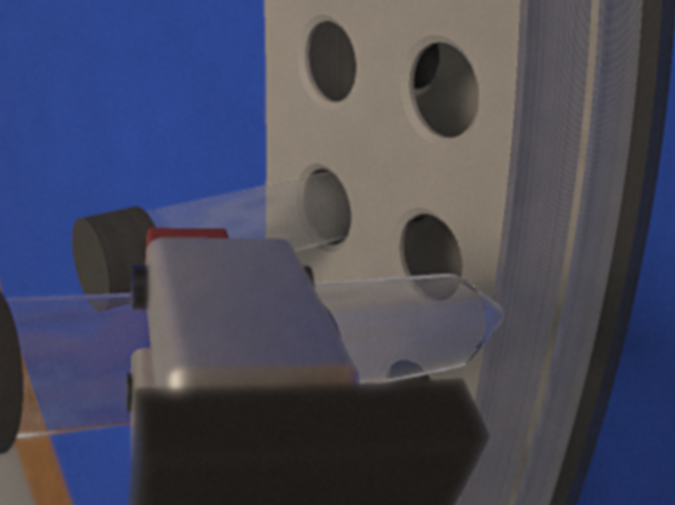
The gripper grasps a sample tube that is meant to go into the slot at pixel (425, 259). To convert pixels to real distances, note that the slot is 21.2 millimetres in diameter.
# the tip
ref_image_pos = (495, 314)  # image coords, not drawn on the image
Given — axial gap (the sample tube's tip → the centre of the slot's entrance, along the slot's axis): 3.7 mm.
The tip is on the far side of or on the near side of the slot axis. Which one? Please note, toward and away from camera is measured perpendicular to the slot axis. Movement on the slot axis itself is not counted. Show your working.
Tip at (495, 314), slot at (425, 259)
Gap along the axis ≈ 3.7 mm
Pushed straight in, it lands at (505, 309)
Its miss has a component of 59.0 px to the near side
Scale that way ≈ 3.07 px/mm
Offset = 59.0 / 3.07 = 19.2 mm
Answer: near side
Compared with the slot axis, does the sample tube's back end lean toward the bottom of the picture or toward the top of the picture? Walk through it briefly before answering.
Tip at (495, 314)
50 mm back along its center line: (327, 337)
If it were straight, that would be at (309, 390)
The difference has a component of 45.2 px toward the top of the picture
At about 5.75 px/mm, that's 45.2 / 5.75 = 7.9 mm
Its back end leans asin(7.9 / 50) = 9° that way, so its tip points toward the bottom of the picture
Answer: up
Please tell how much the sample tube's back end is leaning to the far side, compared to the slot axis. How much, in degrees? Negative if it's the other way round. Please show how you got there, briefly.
If it were straight, the sample tube would be seen about 44° from end-on
It's seen about 35° from end-on
Its back end leans 44 - 35 = 9° to the near side, so its tip points to the far side
Answer: -9
